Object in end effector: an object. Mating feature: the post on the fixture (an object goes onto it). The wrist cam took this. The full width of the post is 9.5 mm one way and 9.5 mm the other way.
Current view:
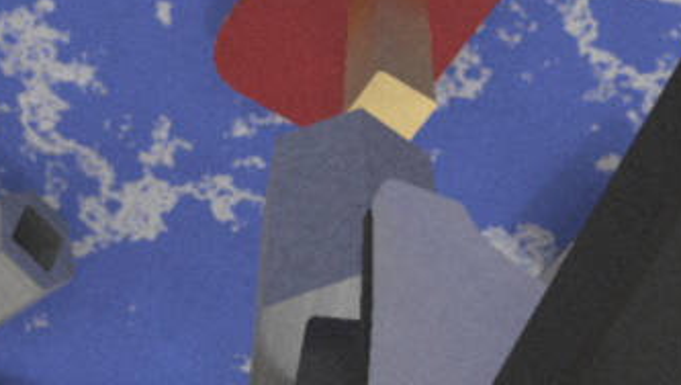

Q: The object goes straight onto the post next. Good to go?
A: Not yet. Tilt the object's back end 3 deg to the left, pivoting on its leading end. Turn it 24 deg clockwise, as seen from its back end. Shift the object 5.2 mm to the right and 2.7 mm further from the camera. Then push it straight on.
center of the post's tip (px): (389, 112)
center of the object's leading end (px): (346, 183)
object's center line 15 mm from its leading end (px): (349, 268)
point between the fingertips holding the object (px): (364, 309)
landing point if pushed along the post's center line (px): (350, 94)
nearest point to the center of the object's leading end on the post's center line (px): (390, 203)
